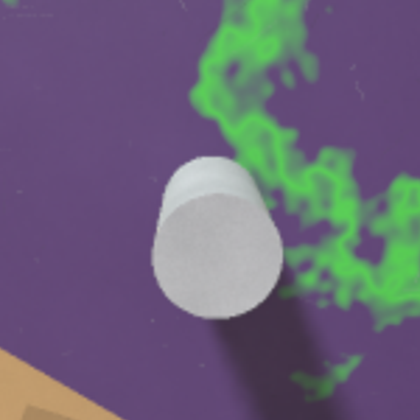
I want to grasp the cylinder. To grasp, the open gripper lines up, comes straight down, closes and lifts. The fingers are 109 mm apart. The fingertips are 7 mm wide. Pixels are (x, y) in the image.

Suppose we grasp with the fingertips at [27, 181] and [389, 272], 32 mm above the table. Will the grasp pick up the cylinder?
Yes
